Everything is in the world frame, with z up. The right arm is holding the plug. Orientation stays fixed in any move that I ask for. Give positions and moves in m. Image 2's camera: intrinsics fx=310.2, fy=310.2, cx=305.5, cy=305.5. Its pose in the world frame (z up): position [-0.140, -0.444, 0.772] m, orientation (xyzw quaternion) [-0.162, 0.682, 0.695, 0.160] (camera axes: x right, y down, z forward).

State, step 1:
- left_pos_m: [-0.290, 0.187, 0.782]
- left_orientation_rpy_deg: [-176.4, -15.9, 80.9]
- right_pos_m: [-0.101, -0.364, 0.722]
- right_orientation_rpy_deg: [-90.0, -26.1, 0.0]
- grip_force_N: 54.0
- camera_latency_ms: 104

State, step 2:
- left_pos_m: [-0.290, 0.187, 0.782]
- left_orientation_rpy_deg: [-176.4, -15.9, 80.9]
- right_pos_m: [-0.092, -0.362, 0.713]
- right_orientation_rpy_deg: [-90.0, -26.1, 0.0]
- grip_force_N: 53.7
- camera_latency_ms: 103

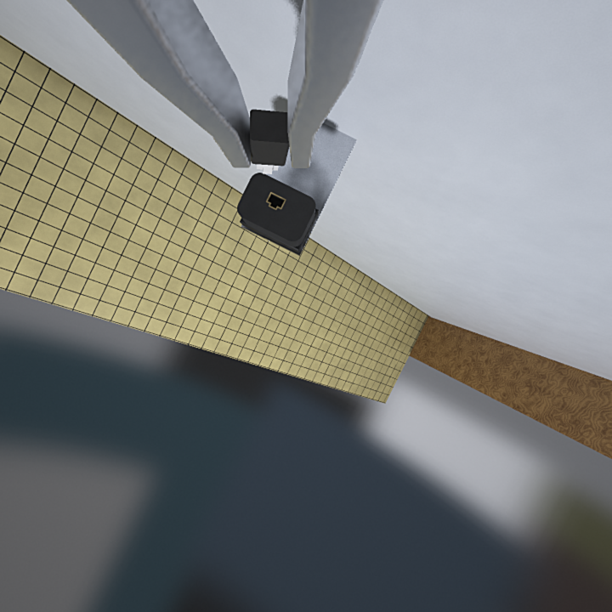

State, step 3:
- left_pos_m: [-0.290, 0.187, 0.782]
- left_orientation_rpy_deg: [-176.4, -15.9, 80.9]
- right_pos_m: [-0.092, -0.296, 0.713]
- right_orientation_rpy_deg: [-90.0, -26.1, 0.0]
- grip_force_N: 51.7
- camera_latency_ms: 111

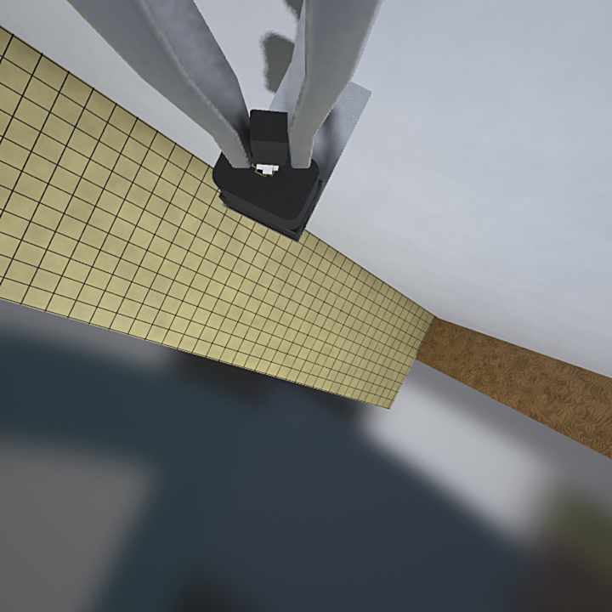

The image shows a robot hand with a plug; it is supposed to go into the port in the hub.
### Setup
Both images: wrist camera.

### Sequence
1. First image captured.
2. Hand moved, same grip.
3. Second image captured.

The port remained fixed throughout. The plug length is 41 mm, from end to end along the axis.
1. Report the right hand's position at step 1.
[-0.101, -0.364, 0.722]

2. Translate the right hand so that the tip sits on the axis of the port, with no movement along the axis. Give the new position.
[-0.088, -0.296, 0.711]
